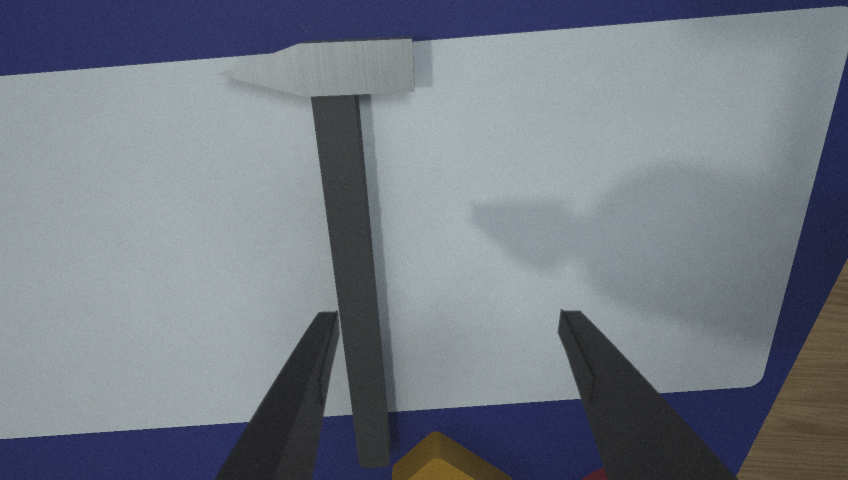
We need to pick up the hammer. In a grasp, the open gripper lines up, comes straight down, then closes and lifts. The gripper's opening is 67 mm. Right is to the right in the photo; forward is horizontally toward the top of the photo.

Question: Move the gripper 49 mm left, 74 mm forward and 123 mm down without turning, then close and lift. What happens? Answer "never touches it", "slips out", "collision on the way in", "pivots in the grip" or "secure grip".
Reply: collision on the way in
